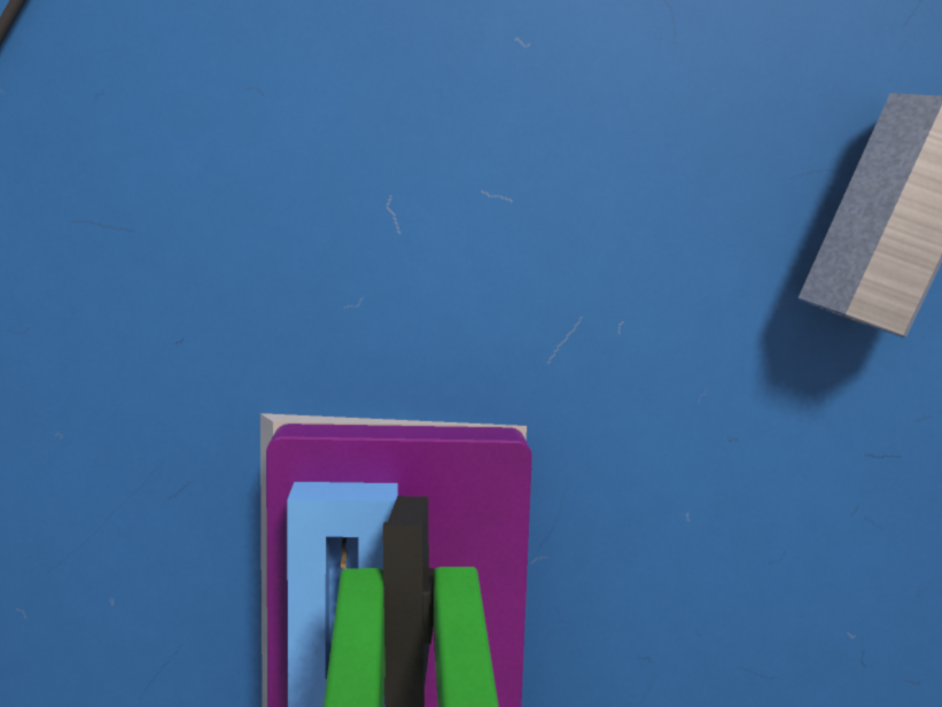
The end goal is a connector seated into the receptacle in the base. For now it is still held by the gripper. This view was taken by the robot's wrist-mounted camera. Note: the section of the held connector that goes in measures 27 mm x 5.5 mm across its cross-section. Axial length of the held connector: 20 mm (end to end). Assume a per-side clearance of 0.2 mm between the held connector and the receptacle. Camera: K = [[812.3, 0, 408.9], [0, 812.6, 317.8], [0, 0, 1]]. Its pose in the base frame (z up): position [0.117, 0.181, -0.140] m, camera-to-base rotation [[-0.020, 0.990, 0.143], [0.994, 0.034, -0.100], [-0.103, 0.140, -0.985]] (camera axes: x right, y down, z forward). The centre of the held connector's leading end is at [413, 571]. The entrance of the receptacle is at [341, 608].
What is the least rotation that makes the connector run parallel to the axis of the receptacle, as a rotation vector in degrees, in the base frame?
[-5, 6, -1]
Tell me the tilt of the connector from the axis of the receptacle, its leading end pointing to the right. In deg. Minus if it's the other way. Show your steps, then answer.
Leading end at [413, 571]
20 mm back along its center line: [403, 617]
If it were straight, that would be at [415, 630]
The difference has a component of 12.6 px to the left
At about 6.55 px/mm, that's 12.6 / 6.55 = 1.9 mm
Its rear end leans asin(1.9 / 20) = 5° that way, so its leading end points to the right
Final answer: 5
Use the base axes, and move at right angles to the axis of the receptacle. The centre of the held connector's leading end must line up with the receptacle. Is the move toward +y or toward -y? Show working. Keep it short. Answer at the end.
Move to the right ≈ -12.4 mm, along [0.05, 0.99, -0.11]
Move further from the camera ≈ 8.9 mm, along [1.00, -0.05, 0.01]
y: -12.4 × 0.99 + 8.9 × -0.05 = -12.7 mm
Final answer: -y
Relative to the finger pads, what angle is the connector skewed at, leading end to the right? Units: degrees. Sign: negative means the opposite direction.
5
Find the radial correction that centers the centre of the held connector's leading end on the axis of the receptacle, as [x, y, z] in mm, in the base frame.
[8.2, -12.7, 1.4]
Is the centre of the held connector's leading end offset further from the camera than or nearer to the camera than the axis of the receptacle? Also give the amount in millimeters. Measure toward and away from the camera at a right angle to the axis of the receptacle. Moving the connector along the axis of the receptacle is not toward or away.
8.9 mm nearer
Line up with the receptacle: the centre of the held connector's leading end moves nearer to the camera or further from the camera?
Further
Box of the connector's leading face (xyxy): [397, 495, 429, 646]
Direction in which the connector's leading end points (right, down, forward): [0.08, -0.04, 1.00]
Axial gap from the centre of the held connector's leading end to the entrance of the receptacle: 1.7 mm
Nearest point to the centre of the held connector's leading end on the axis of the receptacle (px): [340, 613]
